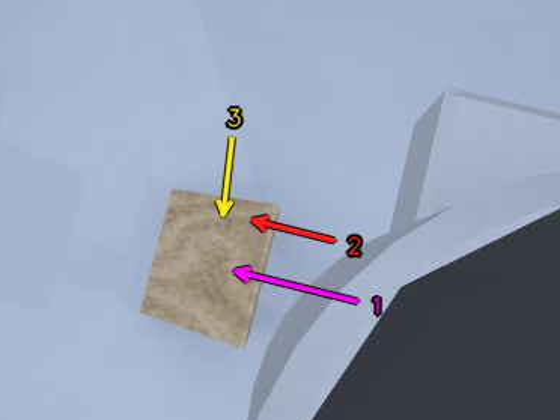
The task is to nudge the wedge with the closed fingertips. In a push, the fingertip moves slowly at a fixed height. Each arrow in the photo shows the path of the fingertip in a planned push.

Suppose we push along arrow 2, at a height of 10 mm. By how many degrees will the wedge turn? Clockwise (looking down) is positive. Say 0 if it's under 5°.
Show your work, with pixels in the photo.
The push goes from (333, 240) to (253, 220).
In the photo, it goes mostly left.
The center of mass is at (222, 266).
The push's line passes above the center of mass.
Pushing left, above the center of mass, turns it counterclockwise.
Answer: -16
